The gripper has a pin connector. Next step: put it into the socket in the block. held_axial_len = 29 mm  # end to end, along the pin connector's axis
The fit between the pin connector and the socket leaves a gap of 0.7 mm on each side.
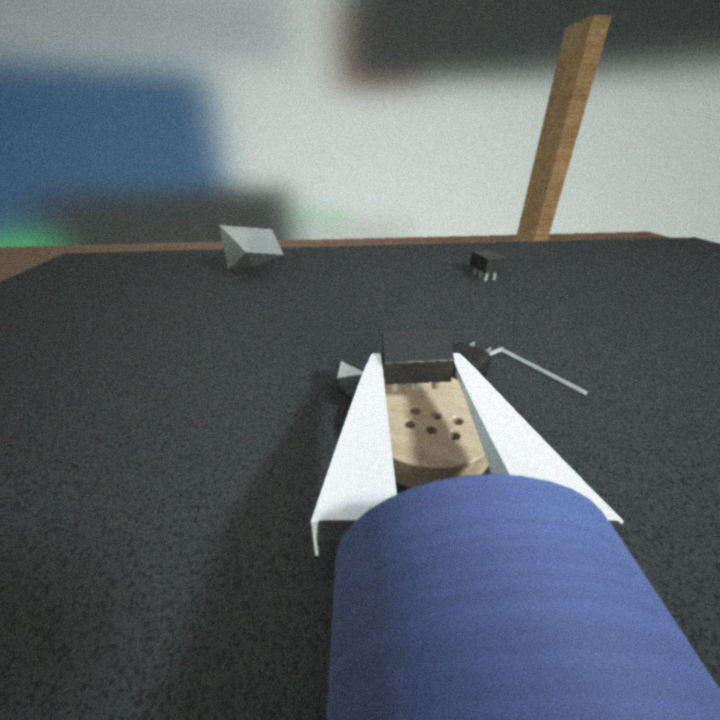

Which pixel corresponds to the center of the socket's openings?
[433, 422]

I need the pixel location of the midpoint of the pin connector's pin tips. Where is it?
[414, 379]

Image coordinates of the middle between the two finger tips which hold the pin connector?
[415, 355]

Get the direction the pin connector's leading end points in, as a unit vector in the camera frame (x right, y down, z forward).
[0.06, 0.70, 0.72]

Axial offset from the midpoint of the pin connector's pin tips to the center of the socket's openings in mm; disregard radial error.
8.8 mm

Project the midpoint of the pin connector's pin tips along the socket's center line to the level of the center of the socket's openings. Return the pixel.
[412, 391]

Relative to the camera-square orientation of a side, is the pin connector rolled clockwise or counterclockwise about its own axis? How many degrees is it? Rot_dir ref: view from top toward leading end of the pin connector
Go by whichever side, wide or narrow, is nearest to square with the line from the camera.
counterclockwise, 10.1°

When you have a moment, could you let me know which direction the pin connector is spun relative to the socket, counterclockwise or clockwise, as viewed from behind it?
Counterclockwise

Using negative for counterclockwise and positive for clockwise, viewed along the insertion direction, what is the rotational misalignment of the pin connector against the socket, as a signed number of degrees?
-21.1°

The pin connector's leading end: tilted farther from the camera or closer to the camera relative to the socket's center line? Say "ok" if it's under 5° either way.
farther

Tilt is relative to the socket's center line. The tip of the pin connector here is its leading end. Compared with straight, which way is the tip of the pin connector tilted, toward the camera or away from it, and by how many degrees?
Away from the camera, 13.7°

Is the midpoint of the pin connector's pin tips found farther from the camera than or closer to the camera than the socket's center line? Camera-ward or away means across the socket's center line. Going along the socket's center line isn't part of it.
farther

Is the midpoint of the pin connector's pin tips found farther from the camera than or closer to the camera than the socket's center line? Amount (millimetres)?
farther, 25.1 mm
